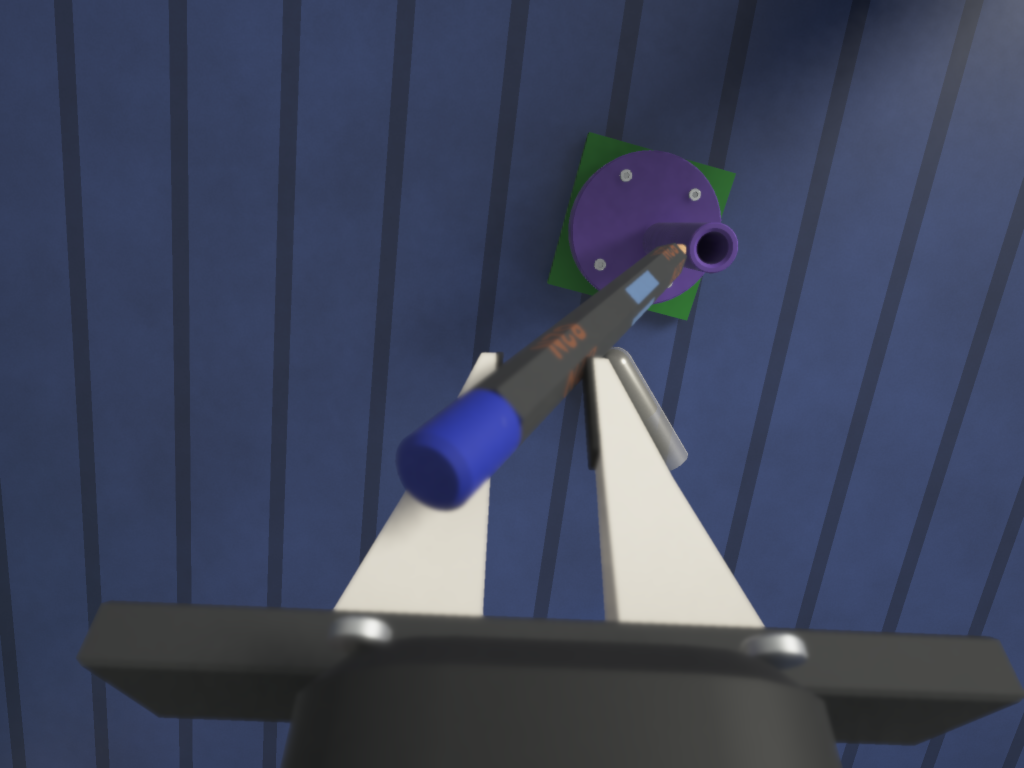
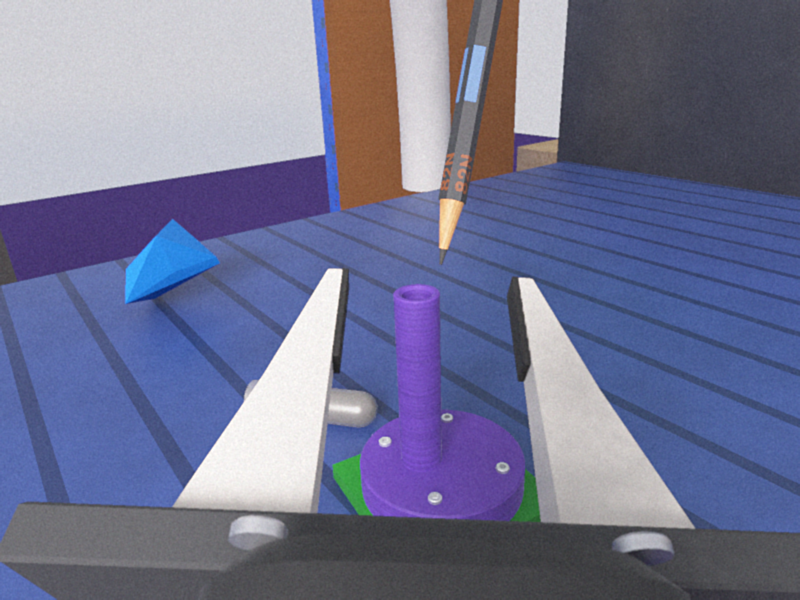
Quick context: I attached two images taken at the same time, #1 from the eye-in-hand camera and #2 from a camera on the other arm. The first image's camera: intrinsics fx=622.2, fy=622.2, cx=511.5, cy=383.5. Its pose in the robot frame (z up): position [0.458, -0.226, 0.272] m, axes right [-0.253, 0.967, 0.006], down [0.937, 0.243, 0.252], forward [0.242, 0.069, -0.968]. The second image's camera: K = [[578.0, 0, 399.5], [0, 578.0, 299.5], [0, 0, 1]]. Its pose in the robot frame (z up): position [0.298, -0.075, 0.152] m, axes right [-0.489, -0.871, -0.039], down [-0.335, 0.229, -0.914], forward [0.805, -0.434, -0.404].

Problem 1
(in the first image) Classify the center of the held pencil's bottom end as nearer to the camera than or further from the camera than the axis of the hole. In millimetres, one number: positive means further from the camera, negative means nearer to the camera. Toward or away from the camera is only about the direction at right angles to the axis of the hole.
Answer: -10.9
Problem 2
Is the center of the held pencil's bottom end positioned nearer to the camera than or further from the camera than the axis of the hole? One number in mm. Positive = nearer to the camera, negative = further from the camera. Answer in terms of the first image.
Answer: +10.9
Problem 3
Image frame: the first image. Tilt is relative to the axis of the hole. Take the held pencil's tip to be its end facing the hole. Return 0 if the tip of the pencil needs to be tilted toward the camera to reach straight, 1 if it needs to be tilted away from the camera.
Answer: 0
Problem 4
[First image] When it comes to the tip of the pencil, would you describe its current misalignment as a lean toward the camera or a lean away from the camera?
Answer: Away
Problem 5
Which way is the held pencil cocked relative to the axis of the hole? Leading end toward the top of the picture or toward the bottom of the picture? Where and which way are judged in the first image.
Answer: up
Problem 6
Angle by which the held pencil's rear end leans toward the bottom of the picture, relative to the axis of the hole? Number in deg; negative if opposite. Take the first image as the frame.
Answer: +11
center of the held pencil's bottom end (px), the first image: [684, 246]
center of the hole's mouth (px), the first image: [713, 248]
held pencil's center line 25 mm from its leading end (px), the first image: [666, 262]
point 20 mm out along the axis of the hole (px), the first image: [736, 251]
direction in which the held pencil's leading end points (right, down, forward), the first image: [0.42, -0.36, 0.83]
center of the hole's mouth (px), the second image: [416, 292]
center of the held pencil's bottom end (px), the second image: [440, 264]
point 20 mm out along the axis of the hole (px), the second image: [414, 234]
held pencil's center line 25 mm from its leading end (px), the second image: [454, 190]
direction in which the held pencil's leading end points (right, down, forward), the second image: [-0.18, 0.98, 0.01]
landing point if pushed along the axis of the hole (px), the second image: [440, 283]
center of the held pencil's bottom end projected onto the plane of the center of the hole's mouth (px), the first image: [678, 245]
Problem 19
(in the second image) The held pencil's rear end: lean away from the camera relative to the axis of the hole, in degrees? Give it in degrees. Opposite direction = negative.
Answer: +24
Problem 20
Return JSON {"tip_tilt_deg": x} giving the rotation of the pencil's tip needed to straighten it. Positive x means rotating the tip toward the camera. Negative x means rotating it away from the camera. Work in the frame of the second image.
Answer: {"tip_tilt_deg": -24}
